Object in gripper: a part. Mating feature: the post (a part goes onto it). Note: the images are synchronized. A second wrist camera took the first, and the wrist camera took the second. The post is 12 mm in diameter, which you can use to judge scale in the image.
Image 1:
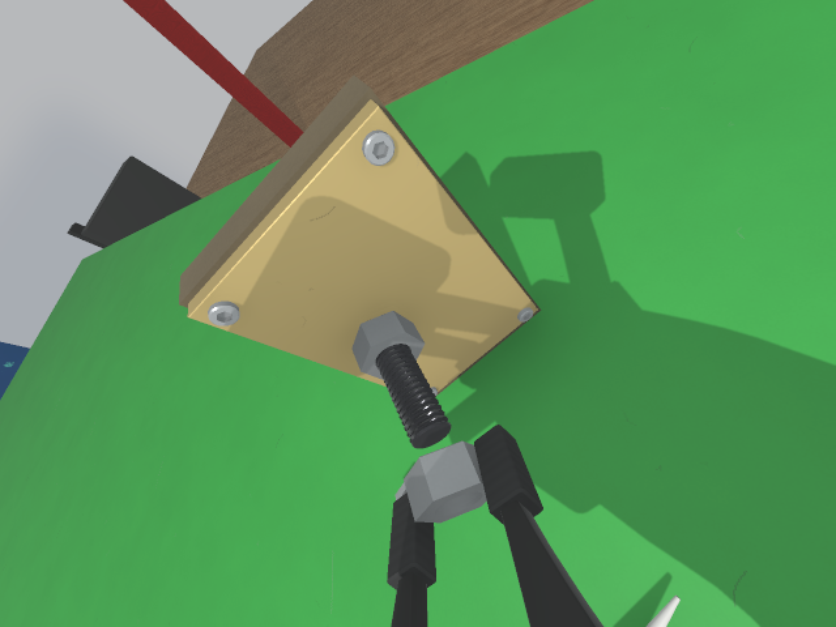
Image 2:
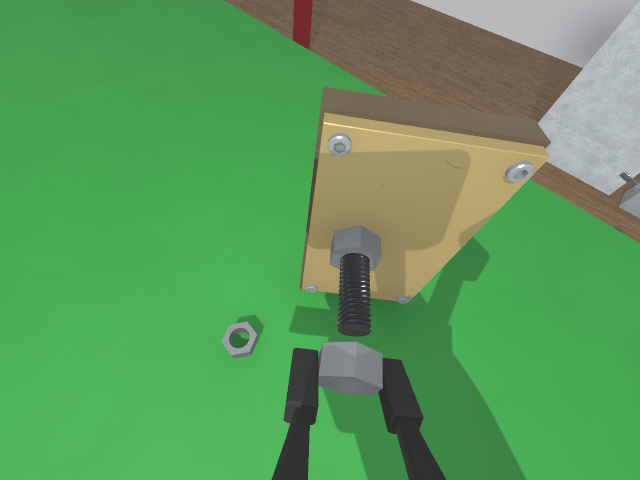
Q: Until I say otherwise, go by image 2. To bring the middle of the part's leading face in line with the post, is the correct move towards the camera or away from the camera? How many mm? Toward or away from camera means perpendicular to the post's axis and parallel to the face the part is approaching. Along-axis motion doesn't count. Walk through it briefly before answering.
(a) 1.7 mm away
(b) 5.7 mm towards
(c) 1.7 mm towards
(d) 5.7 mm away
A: Image 2: leading end at (349, 352), post at (354, 331)
Image 1: leading end at (444, 463), post at (432, 437)
Let g be the gap along the axis, d the offset away from image 2's camera, and s the offset to the right in image 2
s ≈ -1.5 mm
In image 2 it looks 6.8 mm out along the axis: 0.95 g + 0.3 d = 6.8
In image 1 it looks -0.2 mm across the axis (right is positive): 0.6 d + 0.8 s = -0.2
Solving: g = 6.6 mm, d = 1.7 mm
Final answer: c
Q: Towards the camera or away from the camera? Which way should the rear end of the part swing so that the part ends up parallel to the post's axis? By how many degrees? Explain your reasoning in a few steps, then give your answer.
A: If it were straight, the part would be seen about 77° from end-on
It's seen about 71° from end-on
Its rear end leans 77 - 71 = 6° towards the camera, so its leading end points away from the camera
Final answer: Away, 6°
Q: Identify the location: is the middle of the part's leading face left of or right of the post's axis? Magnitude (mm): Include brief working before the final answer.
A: Leading end at (349, 352), post at (354, 331)
Gap along the axis ≈ 6.6 mm
Pushed straight on, it lands at (349, 333)
Its miss has a component of 4.5 px left
Scale that way ≈ 2.9 px/mm
Offset = 4.5 / 2.9 = 1.6 mm
Final answer: Left, 1.6 mm
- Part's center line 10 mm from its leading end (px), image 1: (458, 503)
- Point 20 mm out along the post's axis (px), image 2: (353, 399)
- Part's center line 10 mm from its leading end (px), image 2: (347, 385)
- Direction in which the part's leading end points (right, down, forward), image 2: [0.15, -0.74, 0.66]
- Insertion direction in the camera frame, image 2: [0.08, -0.80, 0.59]
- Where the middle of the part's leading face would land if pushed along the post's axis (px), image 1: (433, 440)
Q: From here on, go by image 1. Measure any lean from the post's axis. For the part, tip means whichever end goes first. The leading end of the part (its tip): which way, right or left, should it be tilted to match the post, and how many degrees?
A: Left, 6°
